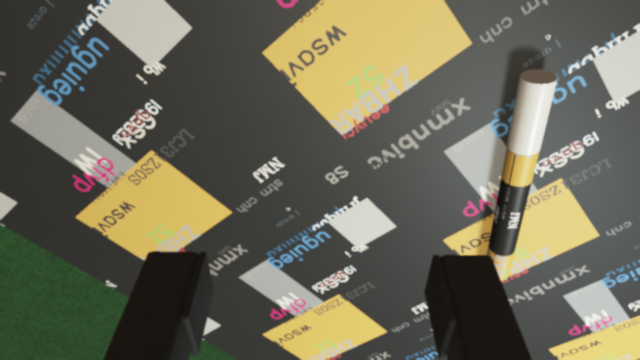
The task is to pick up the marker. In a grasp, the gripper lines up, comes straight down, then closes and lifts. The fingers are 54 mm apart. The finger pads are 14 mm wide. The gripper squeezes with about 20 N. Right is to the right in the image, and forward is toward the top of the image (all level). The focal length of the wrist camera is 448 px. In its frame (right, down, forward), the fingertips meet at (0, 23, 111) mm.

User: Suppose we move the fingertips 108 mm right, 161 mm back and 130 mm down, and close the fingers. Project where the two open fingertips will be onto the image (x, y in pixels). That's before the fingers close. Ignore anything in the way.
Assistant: (437, 281) and (515, 282)

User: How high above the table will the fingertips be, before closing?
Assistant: 4 mm

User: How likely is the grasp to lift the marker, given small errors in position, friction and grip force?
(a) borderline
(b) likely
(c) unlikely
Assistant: c
